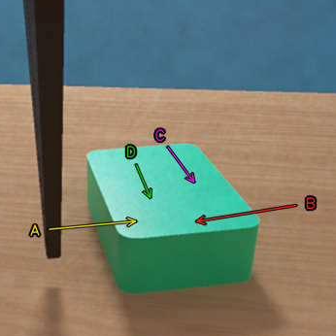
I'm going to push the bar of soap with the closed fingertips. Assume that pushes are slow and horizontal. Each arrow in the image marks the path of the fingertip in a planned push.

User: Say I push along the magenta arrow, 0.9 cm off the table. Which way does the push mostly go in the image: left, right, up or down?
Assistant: down

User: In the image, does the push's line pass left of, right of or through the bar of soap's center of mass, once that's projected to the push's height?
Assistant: Right of it

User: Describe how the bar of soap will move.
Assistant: It slides, and turns clockwise by about 10° (seen from above).
